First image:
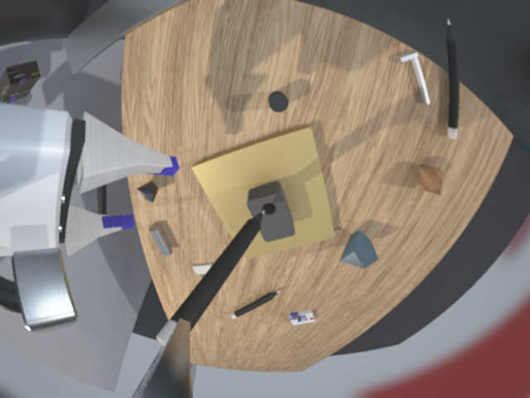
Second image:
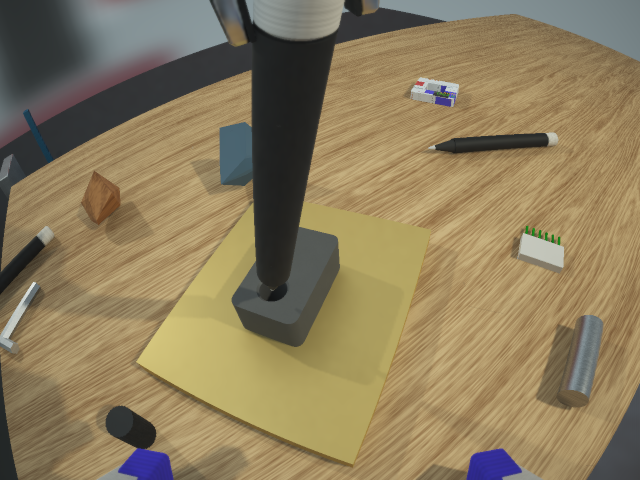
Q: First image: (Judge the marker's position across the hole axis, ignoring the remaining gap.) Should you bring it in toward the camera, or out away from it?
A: Out away from it
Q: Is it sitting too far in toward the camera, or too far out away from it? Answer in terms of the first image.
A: Too far in toward the camera
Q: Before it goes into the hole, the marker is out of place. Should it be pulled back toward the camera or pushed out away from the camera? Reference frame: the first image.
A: Pushed out
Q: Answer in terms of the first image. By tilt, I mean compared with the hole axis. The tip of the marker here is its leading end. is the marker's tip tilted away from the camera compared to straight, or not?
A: yes
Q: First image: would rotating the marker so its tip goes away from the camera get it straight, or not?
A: no
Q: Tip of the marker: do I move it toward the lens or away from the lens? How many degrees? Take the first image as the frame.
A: Toward the lens, 5°
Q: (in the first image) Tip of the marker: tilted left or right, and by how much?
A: Right by 21°
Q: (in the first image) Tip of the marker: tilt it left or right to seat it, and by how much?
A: Left by 21°
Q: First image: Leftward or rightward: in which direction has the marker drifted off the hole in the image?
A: Leftward
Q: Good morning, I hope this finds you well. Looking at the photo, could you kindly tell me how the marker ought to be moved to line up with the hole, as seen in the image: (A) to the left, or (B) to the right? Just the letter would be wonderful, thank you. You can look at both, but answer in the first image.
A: B
